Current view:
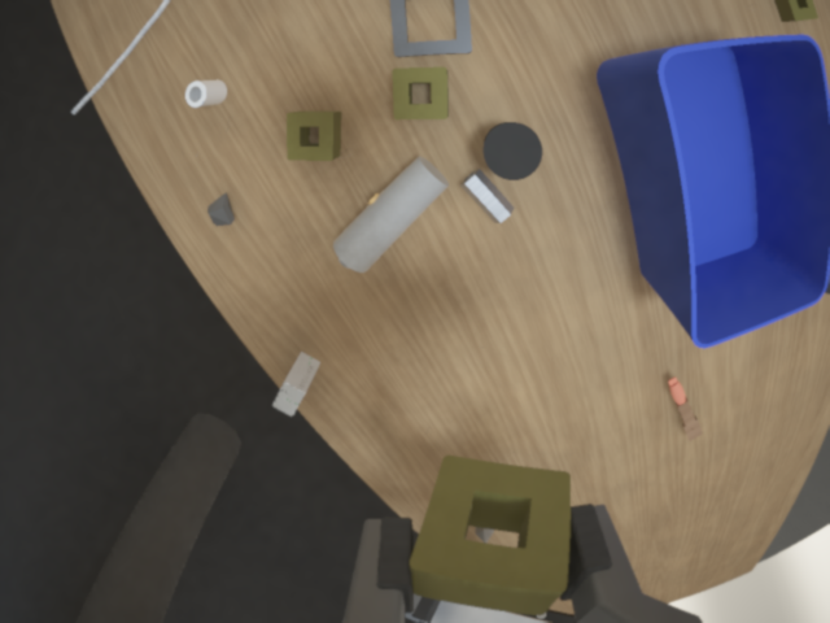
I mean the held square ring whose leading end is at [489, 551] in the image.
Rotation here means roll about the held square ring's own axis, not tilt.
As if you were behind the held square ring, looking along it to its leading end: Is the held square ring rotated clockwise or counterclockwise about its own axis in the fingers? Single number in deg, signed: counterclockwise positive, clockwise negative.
-15
